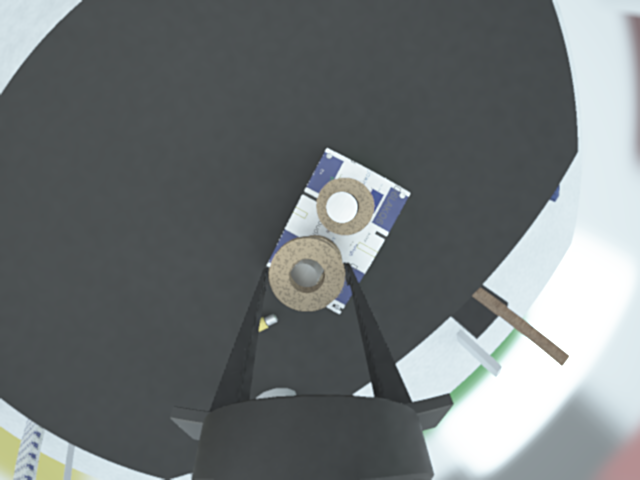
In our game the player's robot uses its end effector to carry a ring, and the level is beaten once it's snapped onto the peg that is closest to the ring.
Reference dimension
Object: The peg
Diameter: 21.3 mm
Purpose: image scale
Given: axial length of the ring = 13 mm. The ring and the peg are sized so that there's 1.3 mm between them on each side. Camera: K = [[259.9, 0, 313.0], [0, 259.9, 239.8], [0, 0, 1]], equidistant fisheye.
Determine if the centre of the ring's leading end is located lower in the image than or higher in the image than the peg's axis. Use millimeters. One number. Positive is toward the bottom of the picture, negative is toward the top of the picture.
-7

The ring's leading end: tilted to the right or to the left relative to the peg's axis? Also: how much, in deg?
Left, 11°

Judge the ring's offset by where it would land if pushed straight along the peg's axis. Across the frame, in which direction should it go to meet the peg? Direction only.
left

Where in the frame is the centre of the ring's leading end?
(307, 271)

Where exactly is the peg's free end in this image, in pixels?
(303, 277)

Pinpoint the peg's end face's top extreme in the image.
(303, 263)

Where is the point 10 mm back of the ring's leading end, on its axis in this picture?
(306, 274)

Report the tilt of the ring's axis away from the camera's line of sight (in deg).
15°

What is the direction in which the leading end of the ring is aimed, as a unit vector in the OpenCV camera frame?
[-0.01, -0.14, 0.99]

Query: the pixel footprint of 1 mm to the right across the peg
1.3

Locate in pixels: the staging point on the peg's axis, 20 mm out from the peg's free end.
(297, 285)

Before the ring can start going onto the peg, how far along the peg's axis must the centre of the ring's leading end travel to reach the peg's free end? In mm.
6 mm

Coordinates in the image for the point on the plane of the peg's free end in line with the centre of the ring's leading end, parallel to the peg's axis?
(308, 268)
